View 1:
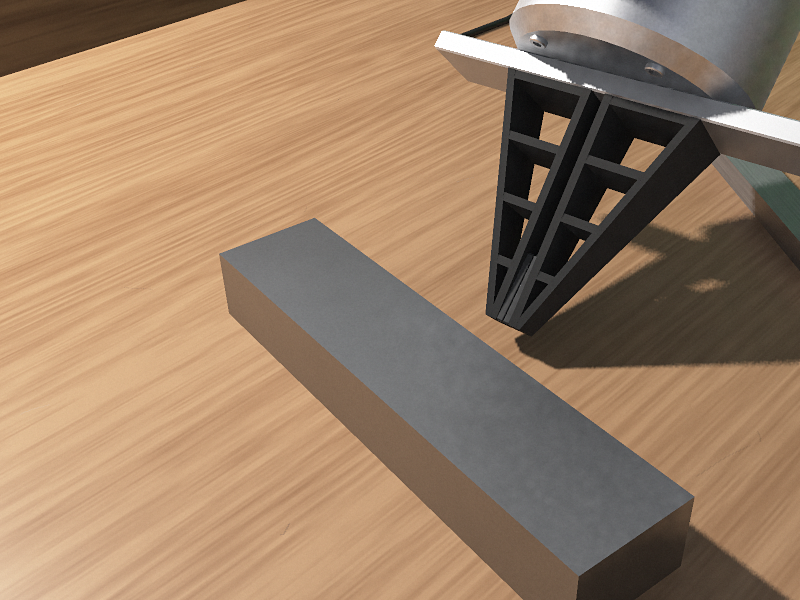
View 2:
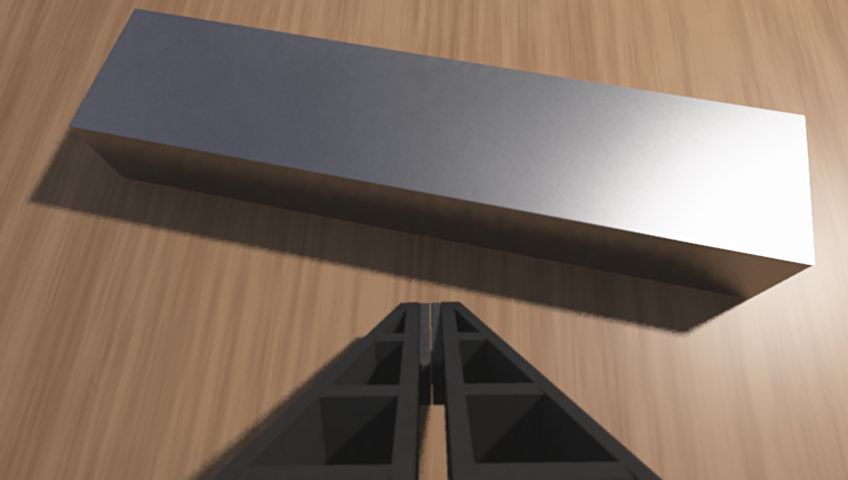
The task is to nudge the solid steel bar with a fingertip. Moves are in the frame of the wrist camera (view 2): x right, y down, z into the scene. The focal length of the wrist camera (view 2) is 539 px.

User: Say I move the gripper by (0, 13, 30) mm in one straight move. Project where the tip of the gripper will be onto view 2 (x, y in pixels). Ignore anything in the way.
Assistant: (431, 354)

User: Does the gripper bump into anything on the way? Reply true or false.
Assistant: true

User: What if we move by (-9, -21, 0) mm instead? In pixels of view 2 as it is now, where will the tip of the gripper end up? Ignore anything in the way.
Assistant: (385, 211)

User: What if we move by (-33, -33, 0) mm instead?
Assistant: (258, 149)

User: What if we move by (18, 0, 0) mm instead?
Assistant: (524, 321)
